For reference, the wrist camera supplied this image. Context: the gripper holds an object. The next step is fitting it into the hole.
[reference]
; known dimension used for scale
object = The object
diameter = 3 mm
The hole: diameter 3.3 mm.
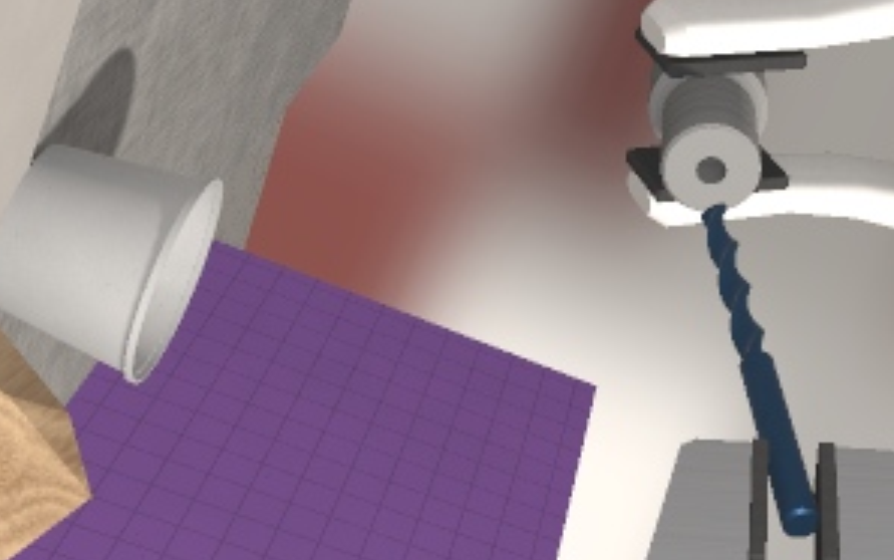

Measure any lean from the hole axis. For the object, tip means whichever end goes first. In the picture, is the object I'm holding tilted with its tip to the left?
Yes
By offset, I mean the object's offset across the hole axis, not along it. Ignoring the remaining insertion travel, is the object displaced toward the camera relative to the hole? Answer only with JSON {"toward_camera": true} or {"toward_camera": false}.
{"toward_camera": true}
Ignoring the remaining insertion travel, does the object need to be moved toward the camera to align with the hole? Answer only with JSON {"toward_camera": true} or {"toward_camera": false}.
{"toward_camera": false}
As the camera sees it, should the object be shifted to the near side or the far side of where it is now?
the far side
